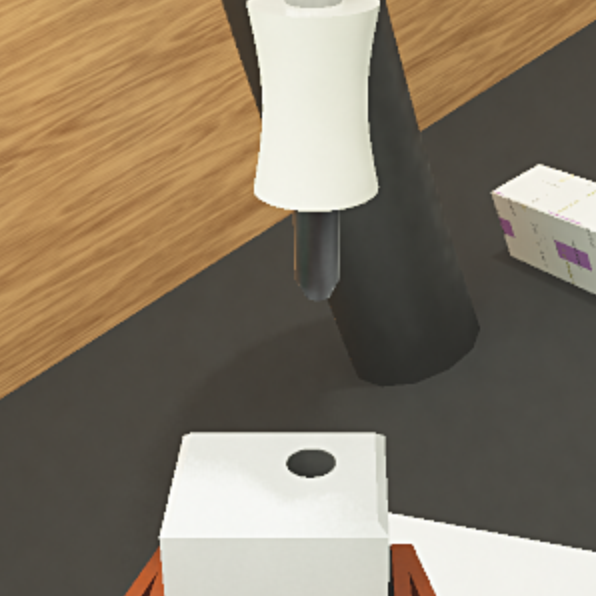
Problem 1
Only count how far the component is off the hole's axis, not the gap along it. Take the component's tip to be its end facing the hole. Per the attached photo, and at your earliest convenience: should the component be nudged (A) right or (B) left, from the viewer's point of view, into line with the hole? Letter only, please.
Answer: B
